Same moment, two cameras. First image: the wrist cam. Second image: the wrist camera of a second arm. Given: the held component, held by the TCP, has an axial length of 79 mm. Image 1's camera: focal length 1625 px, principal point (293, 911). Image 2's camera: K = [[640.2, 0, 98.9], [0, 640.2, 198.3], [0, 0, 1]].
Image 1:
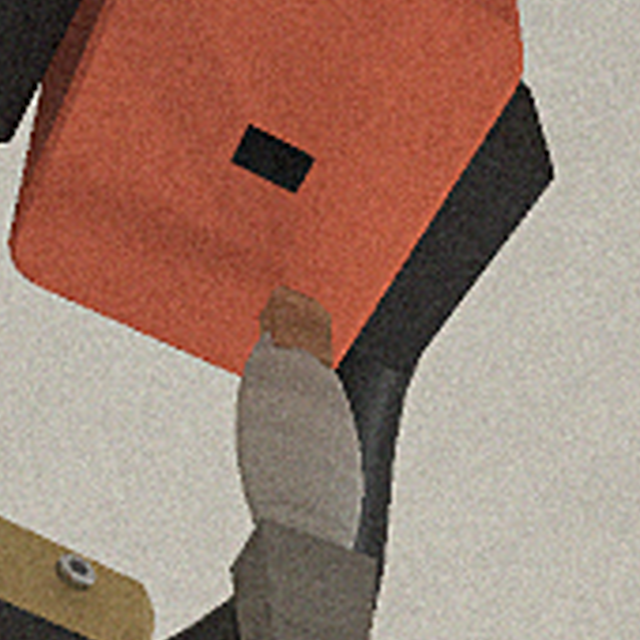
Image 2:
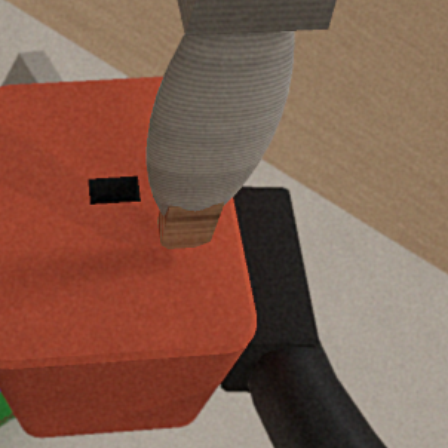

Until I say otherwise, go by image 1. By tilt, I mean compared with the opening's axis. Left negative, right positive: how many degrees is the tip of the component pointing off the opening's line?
-2°
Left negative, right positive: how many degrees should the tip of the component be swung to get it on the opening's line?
2°
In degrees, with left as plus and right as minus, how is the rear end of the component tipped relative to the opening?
-2°
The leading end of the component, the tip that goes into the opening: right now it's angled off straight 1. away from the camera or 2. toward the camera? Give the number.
1
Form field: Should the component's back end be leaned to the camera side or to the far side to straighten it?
The back end should be leaned 2° to the far side.
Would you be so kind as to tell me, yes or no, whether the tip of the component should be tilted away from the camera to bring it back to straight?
No
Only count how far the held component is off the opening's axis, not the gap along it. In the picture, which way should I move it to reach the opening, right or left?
left
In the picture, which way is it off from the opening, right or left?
right
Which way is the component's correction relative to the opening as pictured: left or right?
Left
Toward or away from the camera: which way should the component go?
Toward the camera
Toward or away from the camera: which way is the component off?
Away from the camera
